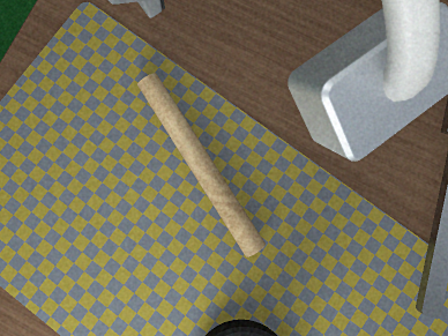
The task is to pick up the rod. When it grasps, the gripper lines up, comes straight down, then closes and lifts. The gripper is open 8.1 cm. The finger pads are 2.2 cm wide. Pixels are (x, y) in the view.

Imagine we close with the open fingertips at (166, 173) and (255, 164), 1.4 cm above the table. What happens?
It slips out of the fingers as they lift.
